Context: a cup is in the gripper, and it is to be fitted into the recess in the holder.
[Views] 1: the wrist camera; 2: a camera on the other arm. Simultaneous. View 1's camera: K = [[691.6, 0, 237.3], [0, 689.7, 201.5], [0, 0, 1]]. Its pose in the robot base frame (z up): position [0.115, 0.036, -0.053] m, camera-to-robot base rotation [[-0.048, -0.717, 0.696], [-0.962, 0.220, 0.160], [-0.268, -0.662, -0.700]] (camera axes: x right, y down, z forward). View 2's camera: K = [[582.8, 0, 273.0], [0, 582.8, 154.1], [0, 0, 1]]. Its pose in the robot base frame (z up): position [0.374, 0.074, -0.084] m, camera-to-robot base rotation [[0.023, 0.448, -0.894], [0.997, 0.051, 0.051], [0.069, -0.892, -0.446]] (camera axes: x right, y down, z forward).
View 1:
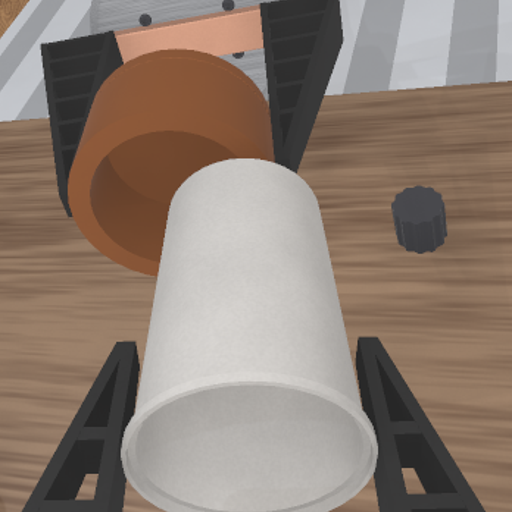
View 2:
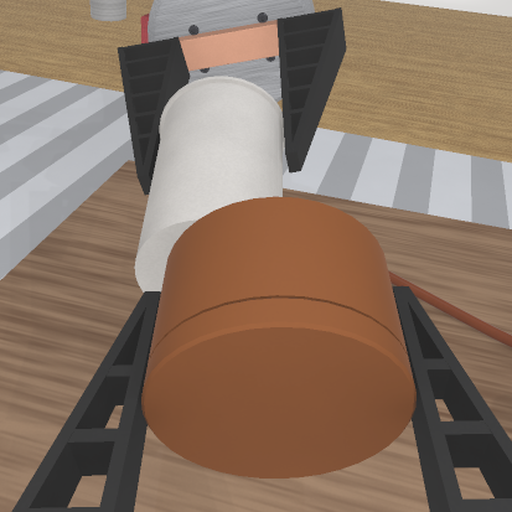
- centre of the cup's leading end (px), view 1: (244, 221)
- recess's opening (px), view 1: (174, 202)
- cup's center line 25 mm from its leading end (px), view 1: (245, 285)
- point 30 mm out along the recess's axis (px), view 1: (165, 275)
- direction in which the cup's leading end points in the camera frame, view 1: [-0.01, -0.61, 0.80]
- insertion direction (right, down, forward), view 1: [-0.01, -0.61, 0.80]
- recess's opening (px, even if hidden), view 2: (276, 281)
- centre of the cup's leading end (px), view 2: (208, 274)
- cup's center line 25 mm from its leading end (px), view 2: (214, 215)
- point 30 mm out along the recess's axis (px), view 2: (274, 208)
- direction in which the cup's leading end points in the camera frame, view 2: [0.01, 0.58, -0.81]
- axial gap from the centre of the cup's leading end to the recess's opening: 7 mm
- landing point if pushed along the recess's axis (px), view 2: (206, 295)
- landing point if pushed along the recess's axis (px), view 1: (243, 204)
